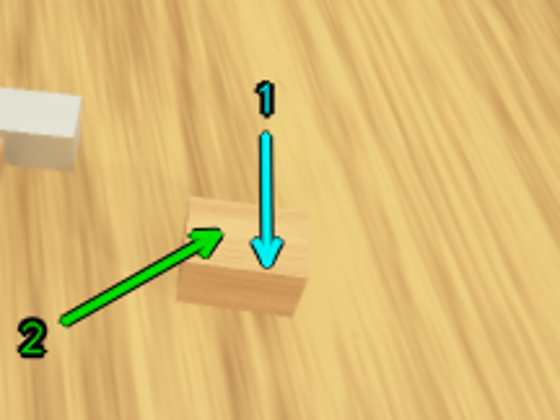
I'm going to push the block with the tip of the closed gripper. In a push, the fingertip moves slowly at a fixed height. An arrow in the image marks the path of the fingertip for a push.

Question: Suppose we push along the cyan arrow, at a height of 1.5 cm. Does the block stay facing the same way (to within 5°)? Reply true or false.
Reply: false
